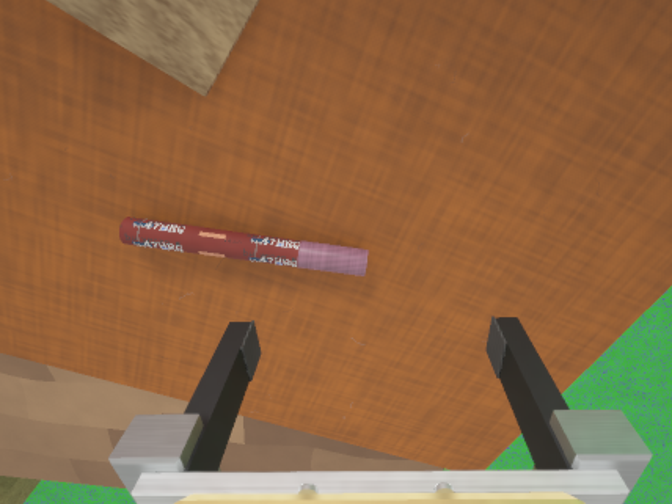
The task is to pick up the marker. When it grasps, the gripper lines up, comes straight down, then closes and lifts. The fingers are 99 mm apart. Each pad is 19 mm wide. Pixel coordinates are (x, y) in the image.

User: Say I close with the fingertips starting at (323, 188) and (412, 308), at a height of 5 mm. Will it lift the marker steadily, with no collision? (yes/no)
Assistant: no
